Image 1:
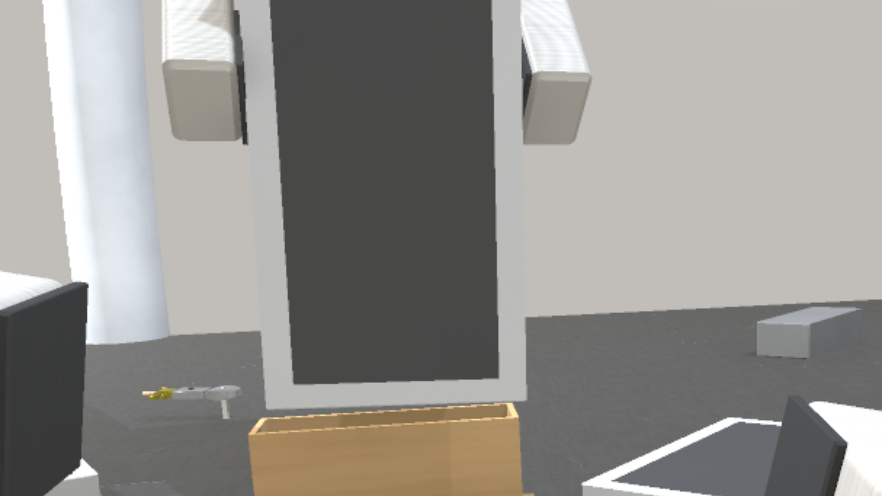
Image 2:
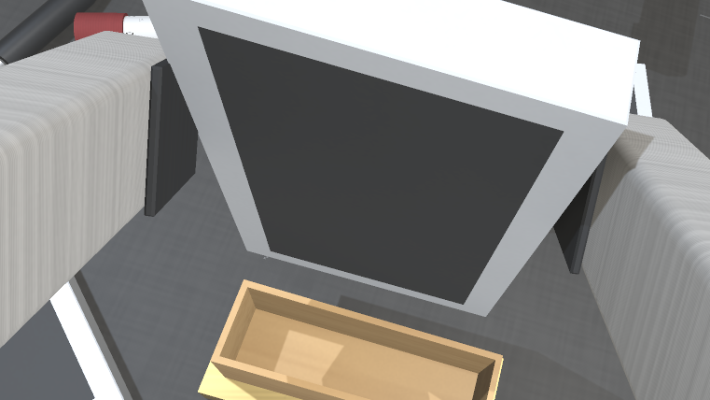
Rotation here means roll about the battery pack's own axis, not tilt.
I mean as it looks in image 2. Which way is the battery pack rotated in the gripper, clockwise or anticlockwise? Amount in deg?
8 degrees clockwise
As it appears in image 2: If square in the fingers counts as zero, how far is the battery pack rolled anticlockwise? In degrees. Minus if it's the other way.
-8
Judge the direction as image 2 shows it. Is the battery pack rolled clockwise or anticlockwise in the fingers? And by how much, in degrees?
8 degrees clockwise
